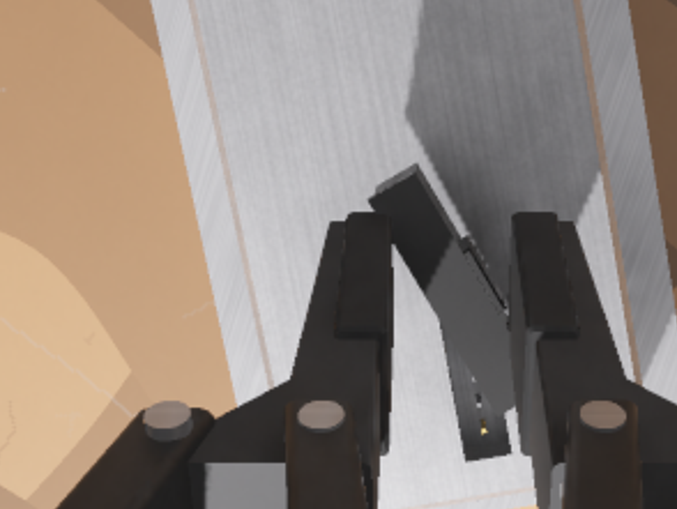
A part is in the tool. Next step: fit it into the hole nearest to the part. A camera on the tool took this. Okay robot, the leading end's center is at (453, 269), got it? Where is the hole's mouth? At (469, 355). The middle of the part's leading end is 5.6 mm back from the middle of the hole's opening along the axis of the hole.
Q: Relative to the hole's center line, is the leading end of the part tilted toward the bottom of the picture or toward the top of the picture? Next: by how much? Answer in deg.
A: Up, 1 degree
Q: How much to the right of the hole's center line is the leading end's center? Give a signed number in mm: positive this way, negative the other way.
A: -2.5
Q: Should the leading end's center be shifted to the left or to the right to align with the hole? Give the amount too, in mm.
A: Right, 2.5 mm
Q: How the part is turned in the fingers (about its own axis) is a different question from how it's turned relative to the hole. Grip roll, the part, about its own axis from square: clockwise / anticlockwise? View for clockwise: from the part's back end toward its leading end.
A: Anticlockwise
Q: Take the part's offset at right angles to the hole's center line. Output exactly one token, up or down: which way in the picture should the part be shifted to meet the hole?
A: down
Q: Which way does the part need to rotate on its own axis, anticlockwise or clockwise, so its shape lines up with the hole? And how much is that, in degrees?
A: Clockwise, 20 degrees
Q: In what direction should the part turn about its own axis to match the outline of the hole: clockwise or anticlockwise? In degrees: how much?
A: Clockwise, 20 degrees
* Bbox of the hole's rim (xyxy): [426, 244, 512, 462]
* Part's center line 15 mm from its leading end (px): (456, 293)
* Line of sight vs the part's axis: 12 degrees
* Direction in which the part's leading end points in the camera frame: [0.00, -0.18, 0.98]
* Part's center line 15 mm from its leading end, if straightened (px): (454, 290)
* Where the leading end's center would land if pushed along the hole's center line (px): (453, 262)
